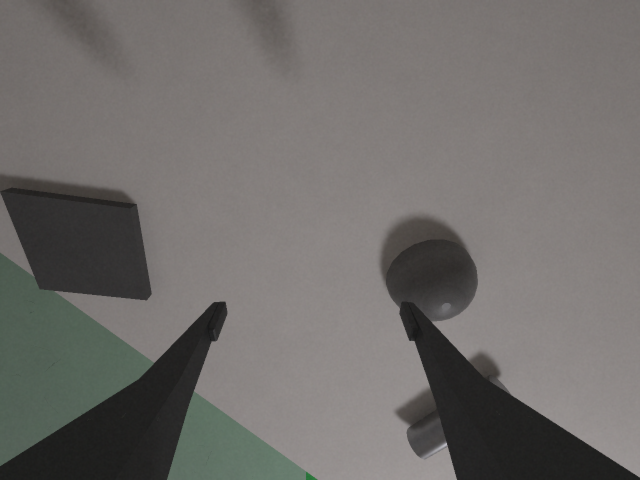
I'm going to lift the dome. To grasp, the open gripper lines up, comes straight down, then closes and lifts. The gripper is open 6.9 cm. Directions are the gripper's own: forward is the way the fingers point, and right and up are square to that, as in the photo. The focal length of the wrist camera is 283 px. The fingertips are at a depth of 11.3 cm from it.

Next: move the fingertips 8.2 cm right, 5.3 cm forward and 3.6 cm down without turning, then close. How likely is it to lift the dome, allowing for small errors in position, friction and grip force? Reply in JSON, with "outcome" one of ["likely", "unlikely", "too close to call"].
{"outcome": "too close to call"}

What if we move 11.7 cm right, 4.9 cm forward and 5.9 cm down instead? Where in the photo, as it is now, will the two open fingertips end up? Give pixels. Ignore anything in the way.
(439, 324) and (543, 324)

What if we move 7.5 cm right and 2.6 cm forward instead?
(398, 270) and (539, 270)

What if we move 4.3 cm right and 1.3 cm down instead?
(334, 329) and (496, 329)

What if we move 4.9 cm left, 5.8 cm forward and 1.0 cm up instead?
(164, 221) and (288, 222)

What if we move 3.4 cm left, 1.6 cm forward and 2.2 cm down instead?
(170, 318) and (314, 318)

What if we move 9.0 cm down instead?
(250, 431) and (375, 430)

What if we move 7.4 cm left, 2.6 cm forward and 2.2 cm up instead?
(63, 226) and (223, 227)
